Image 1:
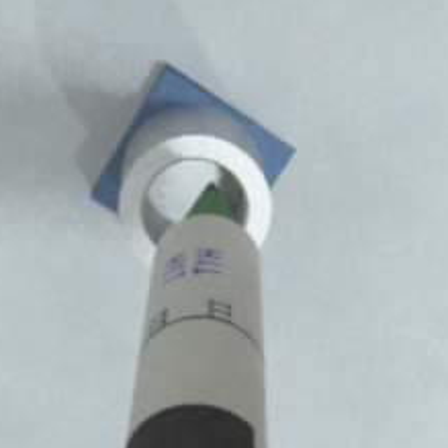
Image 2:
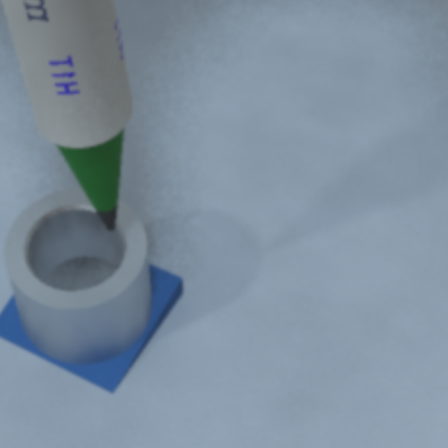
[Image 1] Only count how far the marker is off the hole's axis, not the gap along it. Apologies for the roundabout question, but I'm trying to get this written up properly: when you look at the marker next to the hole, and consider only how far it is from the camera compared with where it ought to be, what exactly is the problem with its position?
It's too close to the camera
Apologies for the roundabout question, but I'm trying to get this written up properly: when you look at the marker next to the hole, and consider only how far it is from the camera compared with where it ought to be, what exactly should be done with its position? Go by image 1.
Move it farther from the camera
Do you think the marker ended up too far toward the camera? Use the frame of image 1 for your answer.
Yes
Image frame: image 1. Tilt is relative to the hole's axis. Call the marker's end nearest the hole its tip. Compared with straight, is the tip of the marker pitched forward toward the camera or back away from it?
The tip is pitched forward toward the camera.
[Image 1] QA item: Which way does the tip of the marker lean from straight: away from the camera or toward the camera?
The tip leans 3° toward the camera.
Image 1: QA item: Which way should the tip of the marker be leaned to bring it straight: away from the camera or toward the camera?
The tip should be leaned 3° away from the camera.
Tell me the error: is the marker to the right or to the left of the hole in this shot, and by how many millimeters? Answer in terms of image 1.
To the right, 3.9 millimeters
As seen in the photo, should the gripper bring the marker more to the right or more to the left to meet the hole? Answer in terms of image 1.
It should bring it more to the left.
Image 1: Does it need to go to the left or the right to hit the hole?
left
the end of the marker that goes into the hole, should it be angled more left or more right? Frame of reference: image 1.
left
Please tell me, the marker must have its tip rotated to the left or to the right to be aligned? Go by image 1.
To the left.
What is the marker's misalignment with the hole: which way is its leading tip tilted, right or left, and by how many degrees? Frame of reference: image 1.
Right, 3 degrees
